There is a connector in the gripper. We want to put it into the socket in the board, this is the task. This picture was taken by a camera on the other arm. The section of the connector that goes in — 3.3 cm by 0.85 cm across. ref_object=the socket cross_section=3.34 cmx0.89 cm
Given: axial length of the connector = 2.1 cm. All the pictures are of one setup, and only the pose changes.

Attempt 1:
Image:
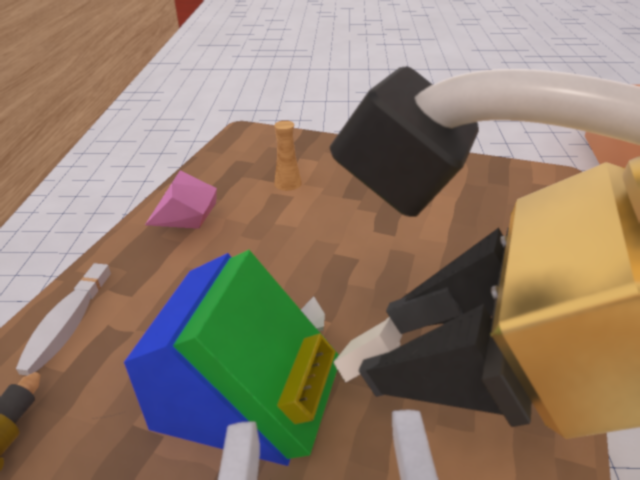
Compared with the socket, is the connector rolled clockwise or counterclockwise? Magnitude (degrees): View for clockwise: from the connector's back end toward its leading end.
27° clockwise
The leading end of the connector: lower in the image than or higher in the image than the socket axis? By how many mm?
2.4 mm higher
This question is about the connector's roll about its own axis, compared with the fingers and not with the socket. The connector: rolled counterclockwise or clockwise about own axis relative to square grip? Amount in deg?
16° clockwise
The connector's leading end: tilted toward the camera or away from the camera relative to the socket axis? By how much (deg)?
15° toward
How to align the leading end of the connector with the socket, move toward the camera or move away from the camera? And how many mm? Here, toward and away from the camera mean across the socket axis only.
0.3 mm away

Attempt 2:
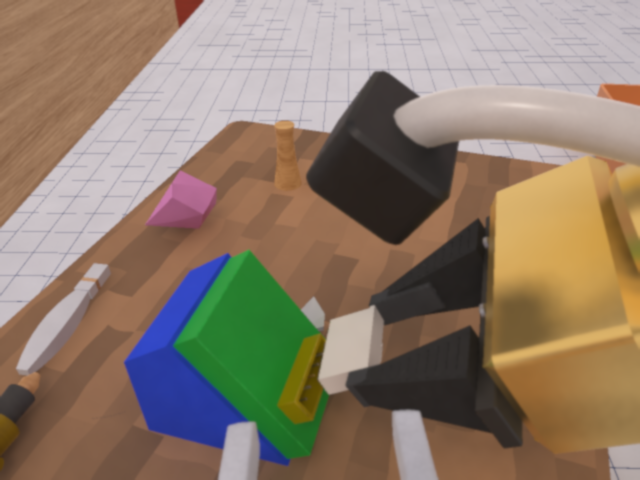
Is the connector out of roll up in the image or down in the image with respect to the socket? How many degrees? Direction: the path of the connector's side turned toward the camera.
0°
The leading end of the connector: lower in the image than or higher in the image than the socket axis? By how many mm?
6.1 mm higher
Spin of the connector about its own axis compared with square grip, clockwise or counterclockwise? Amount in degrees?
1° clockwise
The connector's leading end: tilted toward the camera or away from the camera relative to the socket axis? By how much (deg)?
11° toward
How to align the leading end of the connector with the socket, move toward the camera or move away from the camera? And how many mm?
5.1 mm away

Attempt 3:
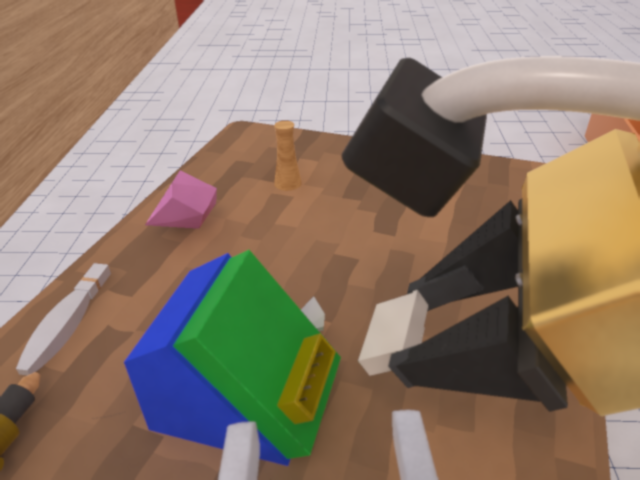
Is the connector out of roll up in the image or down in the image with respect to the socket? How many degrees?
2° up
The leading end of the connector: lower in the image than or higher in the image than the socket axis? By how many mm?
8.1 mm higher
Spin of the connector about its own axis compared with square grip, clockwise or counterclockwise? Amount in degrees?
0°
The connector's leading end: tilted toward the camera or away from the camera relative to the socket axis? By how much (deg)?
1° away
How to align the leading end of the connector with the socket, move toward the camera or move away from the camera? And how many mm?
11.5 mm toward

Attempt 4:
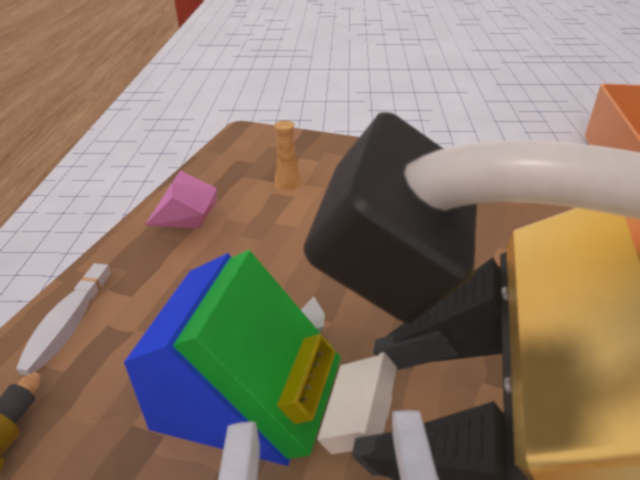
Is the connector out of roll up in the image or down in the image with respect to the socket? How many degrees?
0°
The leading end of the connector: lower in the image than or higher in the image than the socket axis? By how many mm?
13.7 mm lower
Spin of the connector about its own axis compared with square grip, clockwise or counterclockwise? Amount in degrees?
3° clockwise
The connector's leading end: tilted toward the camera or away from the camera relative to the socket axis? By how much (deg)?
0°
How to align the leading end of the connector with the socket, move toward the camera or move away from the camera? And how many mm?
15.4 mm away

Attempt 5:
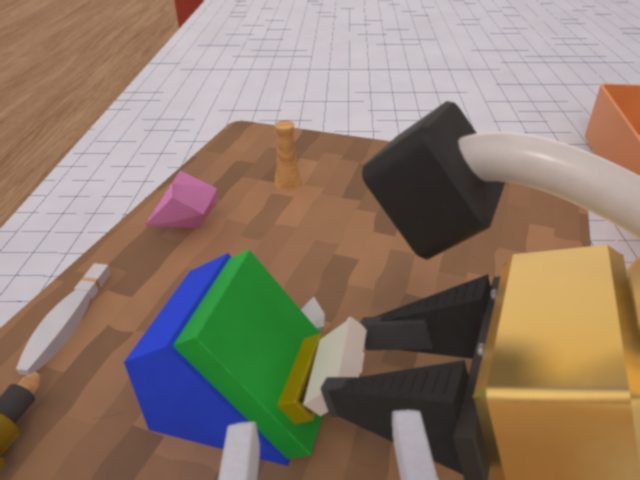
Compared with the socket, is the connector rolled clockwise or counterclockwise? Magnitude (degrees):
3° counterclockwise
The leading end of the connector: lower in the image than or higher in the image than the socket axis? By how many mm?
0.8 mm lower
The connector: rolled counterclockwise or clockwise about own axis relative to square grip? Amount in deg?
16° counterclockwise
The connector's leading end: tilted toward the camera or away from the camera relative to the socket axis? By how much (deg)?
8° away
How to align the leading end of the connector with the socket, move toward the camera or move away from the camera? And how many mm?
3.8 mm away

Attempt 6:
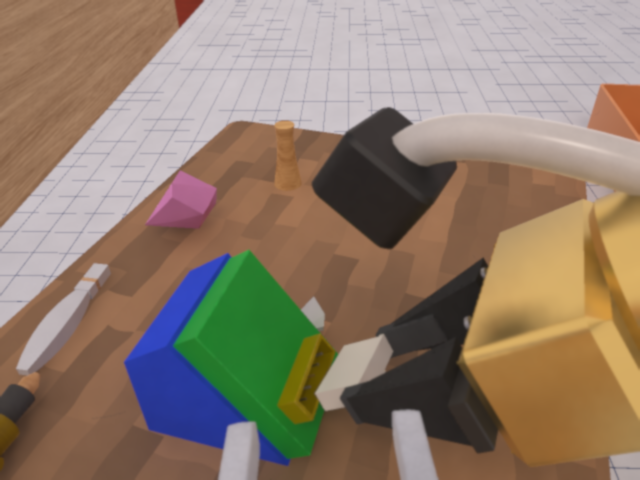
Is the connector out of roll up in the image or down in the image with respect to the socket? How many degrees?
13° up
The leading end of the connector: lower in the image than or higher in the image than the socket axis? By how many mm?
2.5 mm lower
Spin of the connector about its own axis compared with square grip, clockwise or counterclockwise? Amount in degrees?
0°
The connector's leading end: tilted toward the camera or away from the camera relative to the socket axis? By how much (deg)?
2° toward
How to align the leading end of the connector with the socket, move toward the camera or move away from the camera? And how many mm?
5.3 mm toward

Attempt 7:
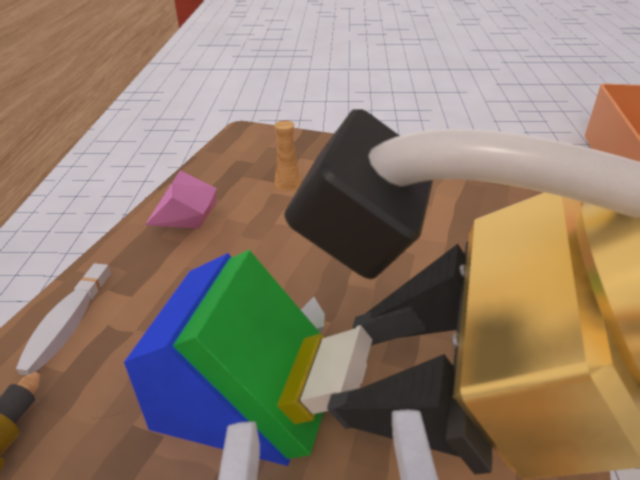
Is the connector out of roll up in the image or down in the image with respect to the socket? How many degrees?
0°
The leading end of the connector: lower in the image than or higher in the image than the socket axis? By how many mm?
0.0 mm
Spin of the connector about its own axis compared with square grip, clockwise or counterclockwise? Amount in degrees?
0°
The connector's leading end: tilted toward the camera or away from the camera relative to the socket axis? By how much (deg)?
0°
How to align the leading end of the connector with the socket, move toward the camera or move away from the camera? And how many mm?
0.0 mm

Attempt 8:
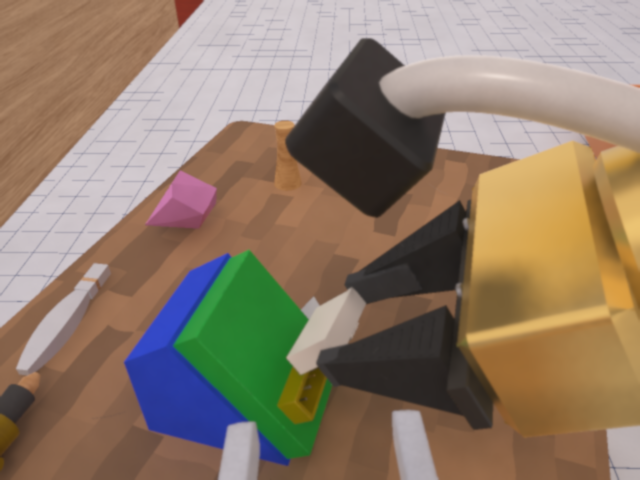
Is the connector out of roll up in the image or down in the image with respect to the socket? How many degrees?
9° up
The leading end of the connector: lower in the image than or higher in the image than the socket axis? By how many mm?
14.3 mm higher
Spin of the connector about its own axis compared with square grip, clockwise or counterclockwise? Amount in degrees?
9° clockwise
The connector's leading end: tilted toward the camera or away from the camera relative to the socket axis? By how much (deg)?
2° away
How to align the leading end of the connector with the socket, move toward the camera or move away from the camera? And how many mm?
10.8 mm away
